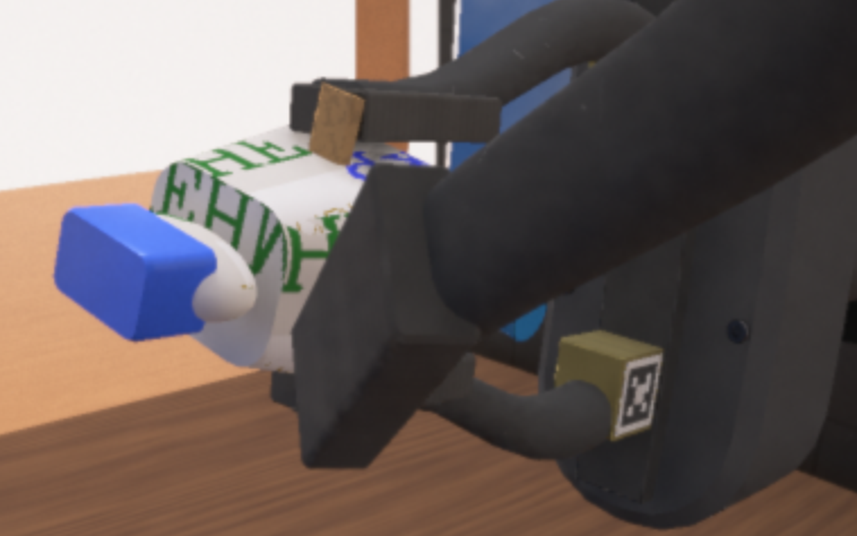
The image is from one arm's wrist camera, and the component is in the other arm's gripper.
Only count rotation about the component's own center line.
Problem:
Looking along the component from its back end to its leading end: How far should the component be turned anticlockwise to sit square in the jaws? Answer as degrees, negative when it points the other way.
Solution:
-12
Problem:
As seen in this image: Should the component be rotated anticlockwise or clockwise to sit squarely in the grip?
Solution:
Anticlockwise
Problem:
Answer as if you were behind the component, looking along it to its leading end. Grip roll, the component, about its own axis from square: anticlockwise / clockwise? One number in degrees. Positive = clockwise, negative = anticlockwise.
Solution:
-12
